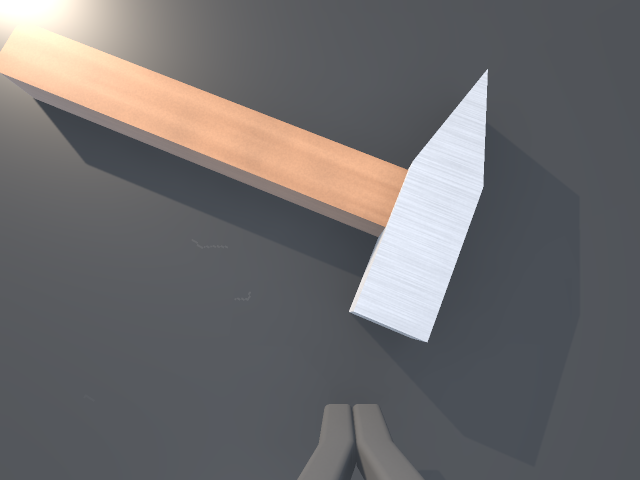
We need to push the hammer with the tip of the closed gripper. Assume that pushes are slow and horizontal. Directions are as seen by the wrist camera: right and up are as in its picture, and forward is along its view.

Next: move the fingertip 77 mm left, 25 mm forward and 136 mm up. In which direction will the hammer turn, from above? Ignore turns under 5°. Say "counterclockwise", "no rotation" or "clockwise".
clockwise
